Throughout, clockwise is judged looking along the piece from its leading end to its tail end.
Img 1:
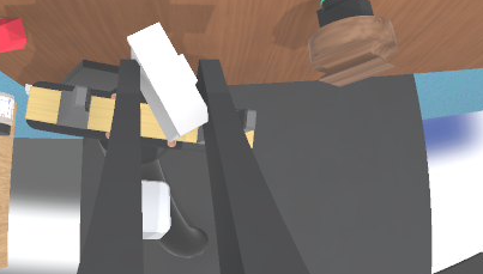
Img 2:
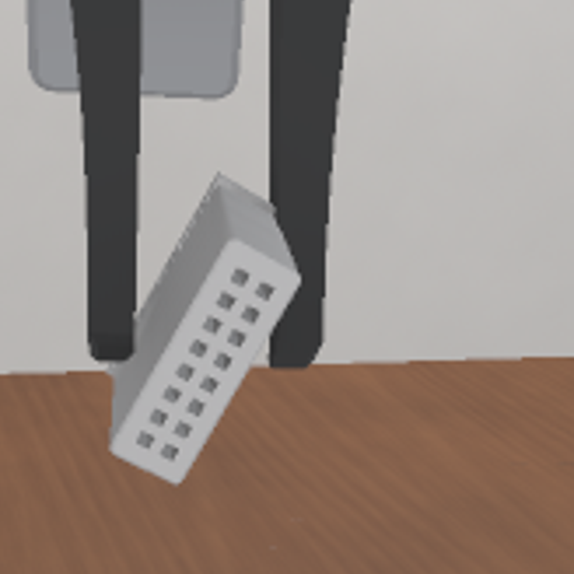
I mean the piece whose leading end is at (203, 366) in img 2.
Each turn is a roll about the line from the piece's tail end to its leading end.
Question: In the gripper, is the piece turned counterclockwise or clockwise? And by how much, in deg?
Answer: Clockwise, 27°

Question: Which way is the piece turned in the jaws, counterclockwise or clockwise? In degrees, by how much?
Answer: Clockwise, 27°
